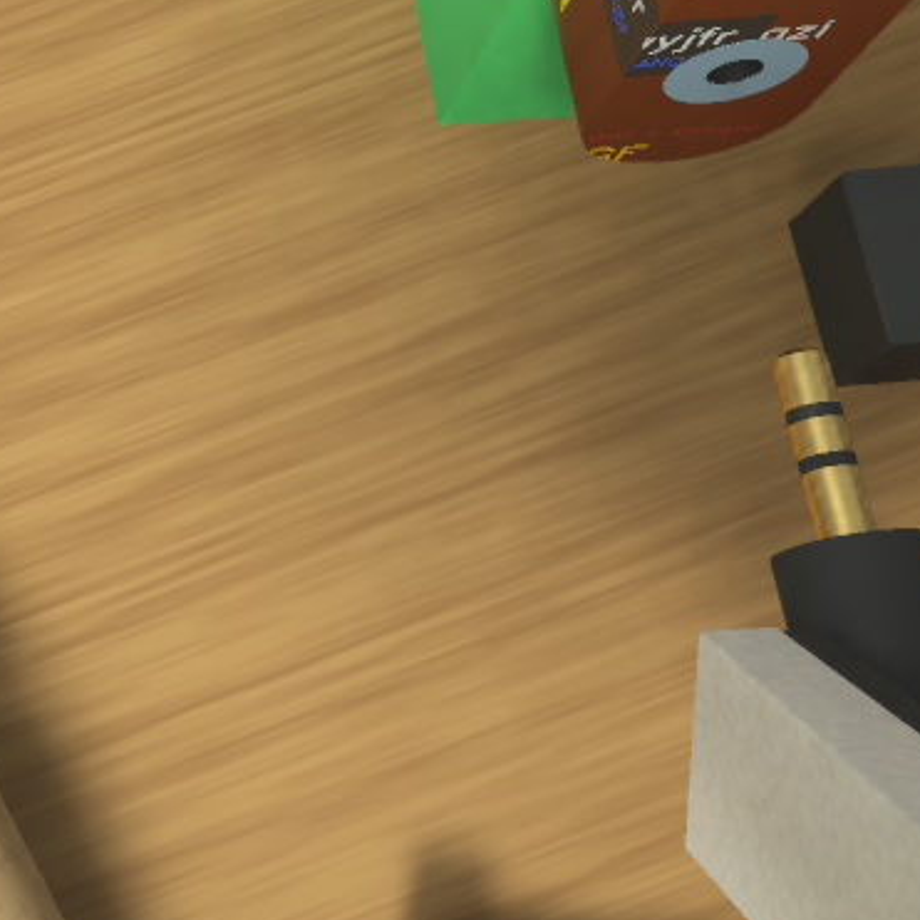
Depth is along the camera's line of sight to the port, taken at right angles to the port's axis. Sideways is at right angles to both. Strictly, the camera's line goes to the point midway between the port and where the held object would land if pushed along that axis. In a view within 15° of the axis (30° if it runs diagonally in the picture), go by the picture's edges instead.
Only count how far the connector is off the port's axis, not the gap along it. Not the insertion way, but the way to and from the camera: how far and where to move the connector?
3 mm farther from the camera
